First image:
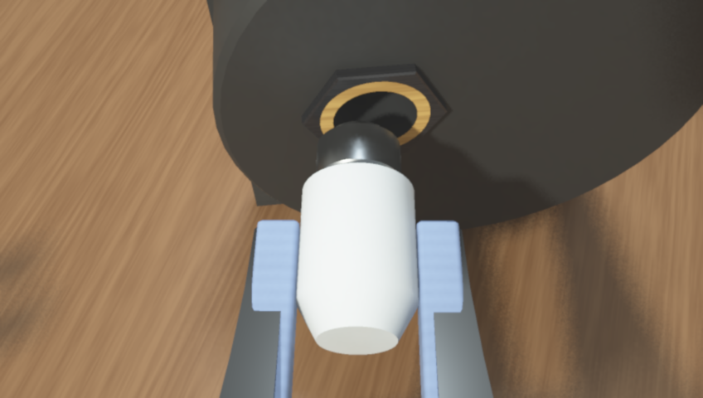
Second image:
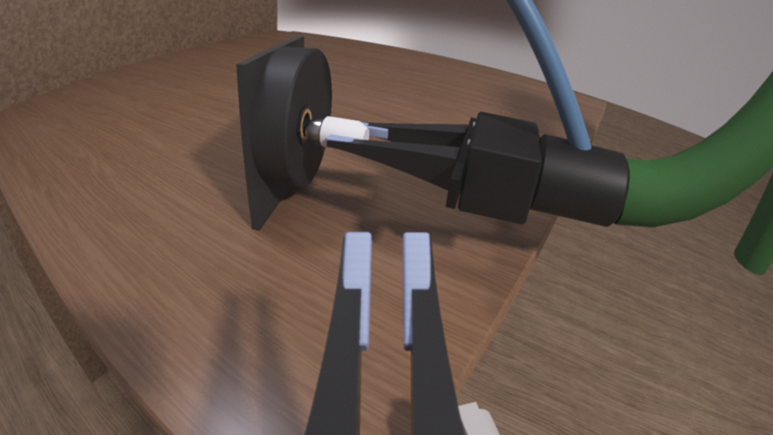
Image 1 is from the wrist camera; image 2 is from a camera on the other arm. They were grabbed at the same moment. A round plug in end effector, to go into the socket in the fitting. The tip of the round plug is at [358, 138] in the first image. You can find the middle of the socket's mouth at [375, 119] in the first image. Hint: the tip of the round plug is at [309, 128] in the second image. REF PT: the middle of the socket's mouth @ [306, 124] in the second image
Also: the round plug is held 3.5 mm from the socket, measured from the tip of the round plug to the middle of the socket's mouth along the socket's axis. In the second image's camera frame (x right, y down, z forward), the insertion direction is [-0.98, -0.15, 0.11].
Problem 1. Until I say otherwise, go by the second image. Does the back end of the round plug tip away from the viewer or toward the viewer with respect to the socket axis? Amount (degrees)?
toward, 6 deg

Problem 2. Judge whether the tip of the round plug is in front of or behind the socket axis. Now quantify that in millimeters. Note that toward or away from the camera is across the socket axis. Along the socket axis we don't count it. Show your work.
The second image: tip at [309, 128], socket at [306, 124]
The first image: tip at [358, 138], socket at [375, 119]
Let g be the gap along the axis, d the offset away from the second image's camera, and s the offset downward in the second image
s ≈ 3.1 mm
In the second image it looks 2.4 mm out along the axis: 0.95 g + 0.32 d = 2.4
In the first image it looks -4.1 mm across the axis (right is positive): 0.87 d - 0.49 s = -4.1
Solving: g = 3.5 mm, d = -3.0 mm
So: in front, 3.0 mm

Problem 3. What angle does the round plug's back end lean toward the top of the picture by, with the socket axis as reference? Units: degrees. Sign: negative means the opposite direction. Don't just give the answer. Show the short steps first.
Tip at [309, 128]
30 mm back along its center line: [346, 134]
If it were straight, that would be at [348, 133]
The difference has a component of 1.8 px toward the bottom of the picture
At about 1.38 px/mm, that's 1.8 / 1.38 = 1.3 mm
Its back end leans asin(1.3 / 30) = 2° that way, so its tip points toward the top of the picture
So: -2
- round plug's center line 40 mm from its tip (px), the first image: [357, 316]
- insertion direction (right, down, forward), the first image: [-0.10, -0.85, 0.52]
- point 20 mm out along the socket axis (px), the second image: [331, 127]
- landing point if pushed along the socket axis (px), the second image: [304, 128]
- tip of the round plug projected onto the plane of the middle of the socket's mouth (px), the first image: [357, 125]

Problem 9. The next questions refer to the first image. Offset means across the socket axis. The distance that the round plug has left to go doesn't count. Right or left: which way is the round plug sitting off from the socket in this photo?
left
